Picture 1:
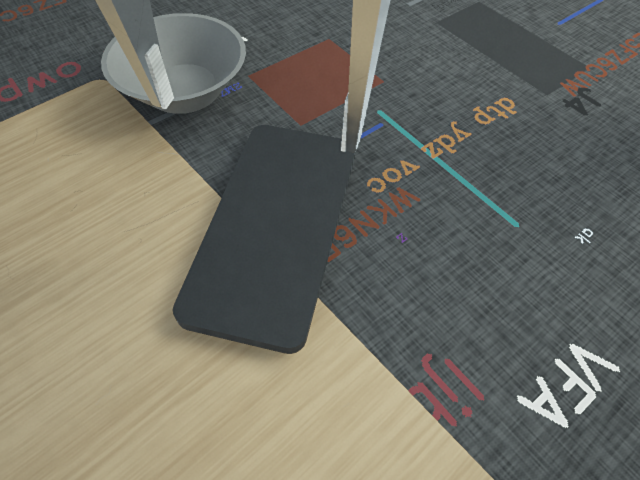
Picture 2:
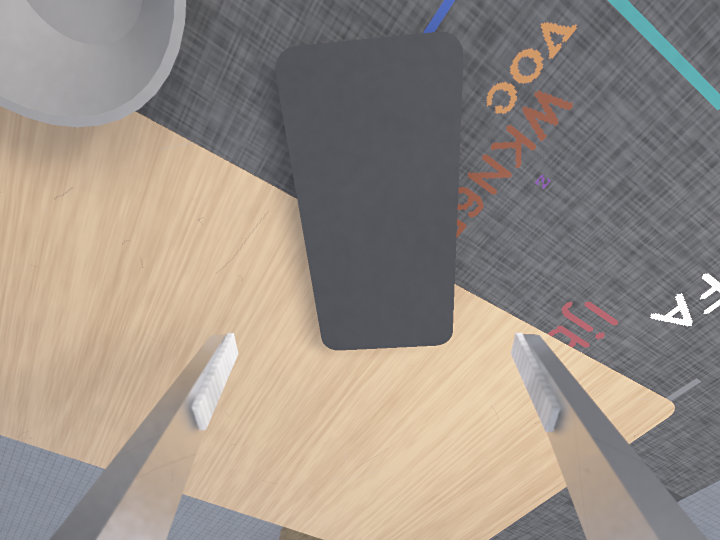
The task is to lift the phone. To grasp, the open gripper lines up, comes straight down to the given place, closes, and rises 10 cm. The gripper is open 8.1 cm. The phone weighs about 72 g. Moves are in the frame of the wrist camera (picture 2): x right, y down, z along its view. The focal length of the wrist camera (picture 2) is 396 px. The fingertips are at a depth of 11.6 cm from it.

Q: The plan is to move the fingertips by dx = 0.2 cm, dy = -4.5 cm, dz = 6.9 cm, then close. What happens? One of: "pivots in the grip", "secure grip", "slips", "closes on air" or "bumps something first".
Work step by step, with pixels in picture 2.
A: Open fingertips: (286, 220) and (459, 218)
Their height above the table: 0.3 cm
Way in: clear.
The fingers overlap it by 0.6 cm from their tips.
Width at the pads: 7.0 cm
Once gripped, the pads press on it head-on.
Weight: about 72 g
Center of mass: (378, 221), 0.1 cm horizontally from the middle of where it's gripped
The pads can hold that.
Answer: secure grip

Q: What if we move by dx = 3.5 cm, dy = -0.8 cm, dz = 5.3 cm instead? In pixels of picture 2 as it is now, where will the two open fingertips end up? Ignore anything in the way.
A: (356, 301) and (547, 300)

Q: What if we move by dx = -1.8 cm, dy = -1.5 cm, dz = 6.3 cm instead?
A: (240, 284) and (418, 283)

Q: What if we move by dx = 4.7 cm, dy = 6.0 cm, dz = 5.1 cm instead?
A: (384, 462) and (577, 464)

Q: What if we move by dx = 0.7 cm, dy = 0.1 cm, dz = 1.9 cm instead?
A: (272, 335) and (509, 335)
